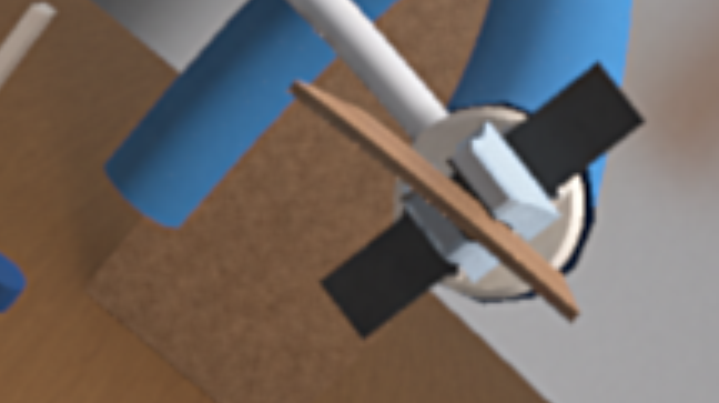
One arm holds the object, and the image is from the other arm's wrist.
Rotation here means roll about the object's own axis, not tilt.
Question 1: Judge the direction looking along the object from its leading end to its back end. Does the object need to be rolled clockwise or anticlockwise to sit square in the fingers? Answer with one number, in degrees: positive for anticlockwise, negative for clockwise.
-13.0

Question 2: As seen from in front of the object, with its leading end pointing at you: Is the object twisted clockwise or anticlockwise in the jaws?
Anticlockwise

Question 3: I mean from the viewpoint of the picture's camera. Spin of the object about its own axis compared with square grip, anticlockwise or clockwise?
Anticlockwise

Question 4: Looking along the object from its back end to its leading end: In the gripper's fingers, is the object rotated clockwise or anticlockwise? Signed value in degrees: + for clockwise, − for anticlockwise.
+13.0
